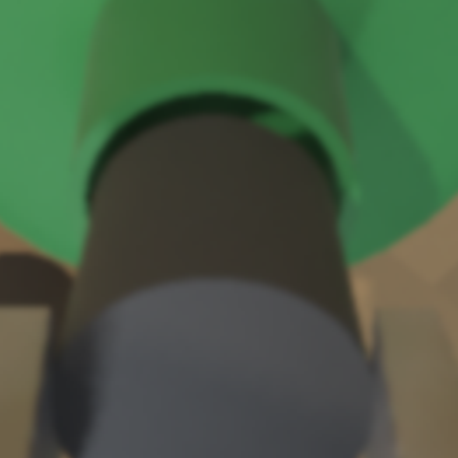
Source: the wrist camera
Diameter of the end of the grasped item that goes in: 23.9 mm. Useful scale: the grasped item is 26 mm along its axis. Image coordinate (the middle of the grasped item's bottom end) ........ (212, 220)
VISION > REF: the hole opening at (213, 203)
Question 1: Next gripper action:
It's lined up and straight, so slide it straight in.
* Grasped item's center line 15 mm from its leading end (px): (212, 321)
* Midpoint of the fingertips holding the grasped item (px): (212, 397)
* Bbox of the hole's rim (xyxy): [85, 92, 341, 305]
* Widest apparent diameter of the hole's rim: 257 px
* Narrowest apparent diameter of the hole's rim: 214 px
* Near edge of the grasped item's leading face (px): (212, 115)
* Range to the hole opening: 14.1 cm
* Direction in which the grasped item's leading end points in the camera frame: [0.00, -0.54, 0.84]
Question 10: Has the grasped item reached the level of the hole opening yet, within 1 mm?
No
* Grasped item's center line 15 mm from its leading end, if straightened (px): (212, 321)
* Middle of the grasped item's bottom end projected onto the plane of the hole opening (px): (212, 203)
